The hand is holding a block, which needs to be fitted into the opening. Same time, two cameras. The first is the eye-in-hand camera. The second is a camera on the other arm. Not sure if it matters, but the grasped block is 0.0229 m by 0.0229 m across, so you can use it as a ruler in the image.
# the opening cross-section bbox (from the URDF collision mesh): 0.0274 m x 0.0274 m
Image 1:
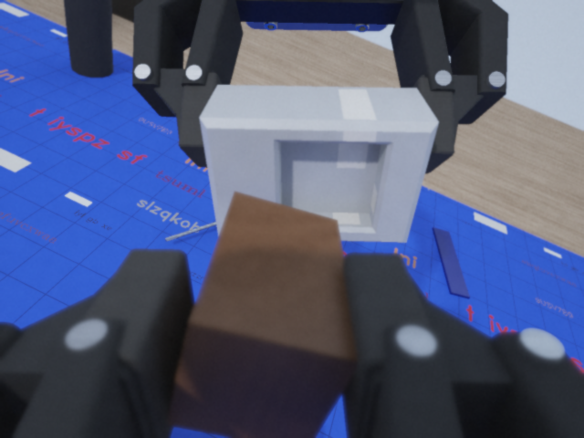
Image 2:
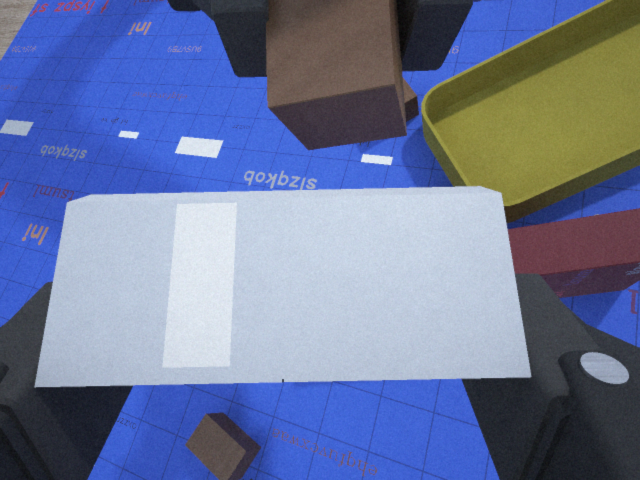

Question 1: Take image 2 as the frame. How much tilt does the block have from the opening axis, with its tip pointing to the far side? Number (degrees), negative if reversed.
9
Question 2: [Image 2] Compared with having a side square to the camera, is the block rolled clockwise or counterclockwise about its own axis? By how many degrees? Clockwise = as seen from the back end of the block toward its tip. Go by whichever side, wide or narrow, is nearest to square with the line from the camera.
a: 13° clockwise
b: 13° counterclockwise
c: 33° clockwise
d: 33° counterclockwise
a
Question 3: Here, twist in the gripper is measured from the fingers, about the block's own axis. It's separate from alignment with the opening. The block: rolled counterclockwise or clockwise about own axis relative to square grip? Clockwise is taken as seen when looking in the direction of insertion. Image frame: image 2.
Clockwise
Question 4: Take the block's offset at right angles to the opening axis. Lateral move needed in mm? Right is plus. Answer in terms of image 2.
-13.9 mm
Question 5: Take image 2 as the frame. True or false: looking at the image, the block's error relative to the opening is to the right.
True
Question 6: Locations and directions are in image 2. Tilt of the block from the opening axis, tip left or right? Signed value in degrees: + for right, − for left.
1
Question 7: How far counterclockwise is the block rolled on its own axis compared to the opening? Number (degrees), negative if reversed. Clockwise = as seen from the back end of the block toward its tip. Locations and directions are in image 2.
-17
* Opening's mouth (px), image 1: [329, 190]
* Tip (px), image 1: [272, 247]
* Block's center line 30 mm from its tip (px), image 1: [260, 355]
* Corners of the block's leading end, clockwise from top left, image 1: [234, 190], [337, 219], [304, 295], [213, 273]
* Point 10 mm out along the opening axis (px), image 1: [331, 212]
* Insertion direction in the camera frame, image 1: [0.04, -0.63, 0.78]
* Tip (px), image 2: [343, 123]
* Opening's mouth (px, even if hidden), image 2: [272, 230]
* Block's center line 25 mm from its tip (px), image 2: [338, 10]
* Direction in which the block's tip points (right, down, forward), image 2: [0.04, 0.99, -0.15]
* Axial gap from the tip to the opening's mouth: 22.5 mm
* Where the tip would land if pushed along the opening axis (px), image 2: [348, 230]
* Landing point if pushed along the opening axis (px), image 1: [278, 191]
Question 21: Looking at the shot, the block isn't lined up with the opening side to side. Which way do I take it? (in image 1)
Right
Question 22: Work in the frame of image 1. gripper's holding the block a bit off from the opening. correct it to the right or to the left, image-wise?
to the right
